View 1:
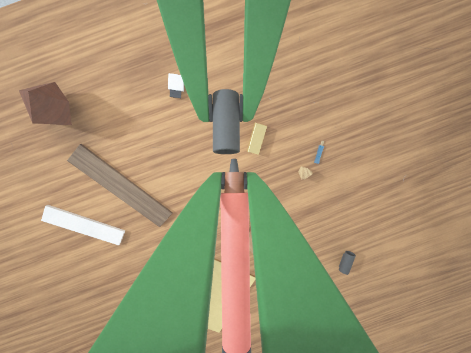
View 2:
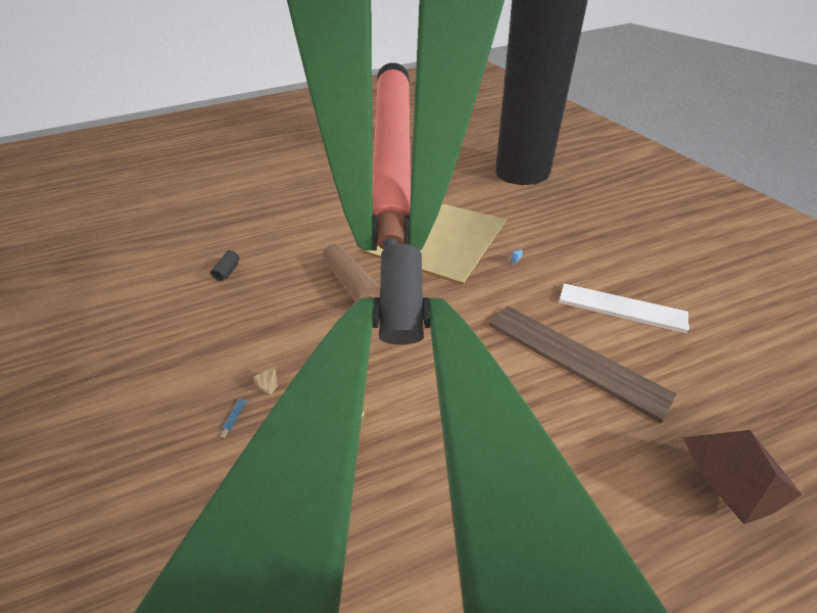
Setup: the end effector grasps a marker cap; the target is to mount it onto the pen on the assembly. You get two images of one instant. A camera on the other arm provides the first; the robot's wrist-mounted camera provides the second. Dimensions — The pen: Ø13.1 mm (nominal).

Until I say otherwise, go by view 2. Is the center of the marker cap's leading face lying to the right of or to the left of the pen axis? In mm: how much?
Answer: right, 4.6 mm

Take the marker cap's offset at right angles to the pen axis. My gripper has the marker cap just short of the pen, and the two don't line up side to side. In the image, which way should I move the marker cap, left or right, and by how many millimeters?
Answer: Left, 4.6 mm

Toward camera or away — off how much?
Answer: 8.5 mm toward the camera.

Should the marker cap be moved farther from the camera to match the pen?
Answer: Yes
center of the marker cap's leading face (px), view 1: [226, 151]
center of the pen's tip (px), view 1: [234, 159]
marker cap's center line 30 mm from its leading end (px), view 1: [225, 104]
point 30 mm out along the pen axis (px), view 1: [233, 113]
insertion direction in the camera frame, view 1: [0.01, 1.00, -0.02]
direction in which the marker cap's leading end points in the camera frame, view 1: [0.02, 1.00, -0.08]
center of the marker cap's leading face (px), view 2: [401, 254]
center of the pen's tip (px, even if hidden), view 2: [390, 259]
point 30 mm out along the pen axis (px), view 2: [389, 323]
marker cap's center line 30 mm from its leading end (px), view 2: [401, 323]
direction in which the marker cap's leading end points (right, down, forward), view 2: [0.00, -0.92, 0.39]
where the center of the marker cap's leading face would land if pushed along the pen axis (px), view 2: [401, 248]
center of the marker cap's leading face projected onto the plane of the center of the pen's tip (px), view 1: [226, 157]

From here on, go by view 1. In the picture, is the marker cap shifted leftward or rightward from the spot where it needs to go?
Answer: It's shifted leftward.

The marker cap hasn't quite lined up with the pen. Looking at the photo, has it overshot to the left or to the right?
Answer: It has overshot to the left.

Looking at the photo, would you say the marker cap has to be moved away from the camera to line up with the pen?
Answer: Yes

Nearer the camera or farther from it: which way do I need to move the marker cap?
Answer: Farther from it.
